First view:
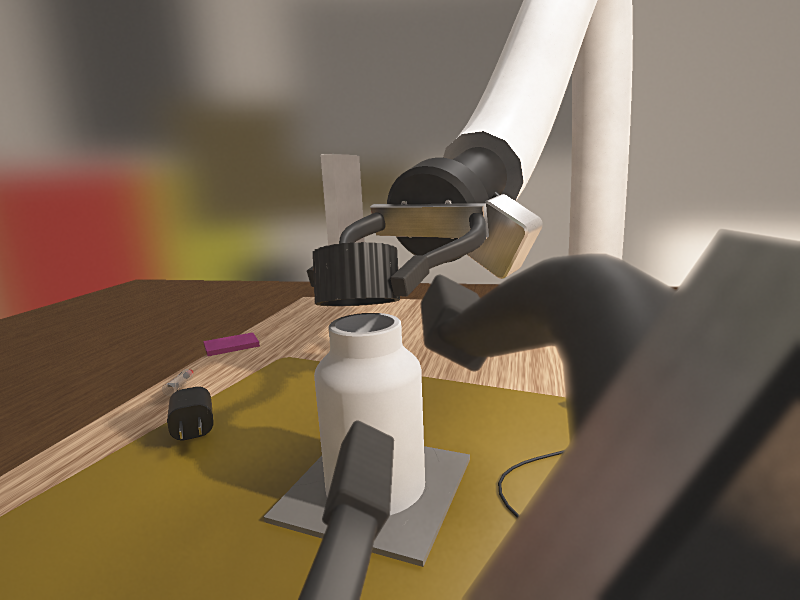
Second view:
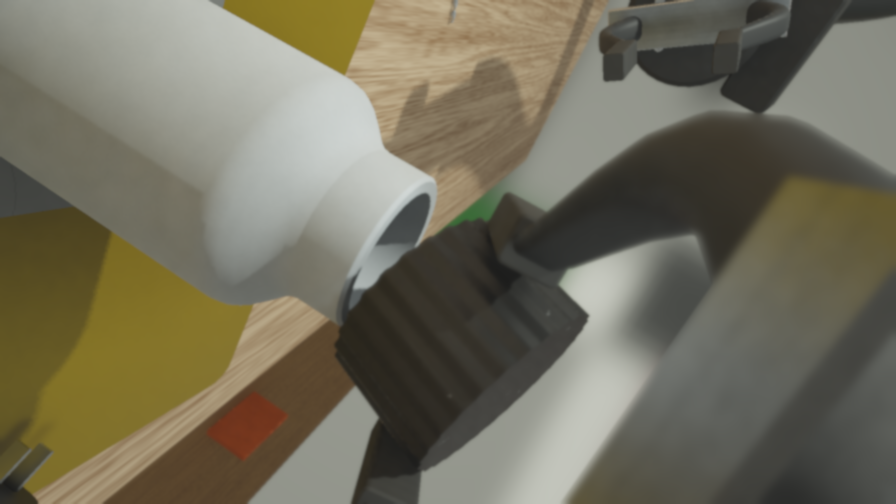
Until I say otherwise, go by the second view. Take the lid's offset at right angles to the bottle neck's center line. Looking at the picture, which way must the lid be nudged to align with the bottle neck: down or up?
Up
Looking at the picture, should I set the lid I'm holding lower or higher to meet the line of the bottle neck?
higher
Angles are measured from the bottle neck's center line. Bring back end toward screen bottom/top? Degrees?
Toward screen top, 16°
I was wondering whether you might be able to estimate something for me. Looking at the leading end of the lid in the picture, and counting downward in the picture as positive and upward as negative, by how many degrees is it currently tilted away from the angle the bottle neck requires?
-16°
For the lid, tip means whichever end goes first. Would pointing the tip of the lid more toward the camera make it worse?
No
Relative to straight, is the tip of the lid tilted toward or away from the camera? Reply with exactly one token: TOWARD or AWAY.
AWAY
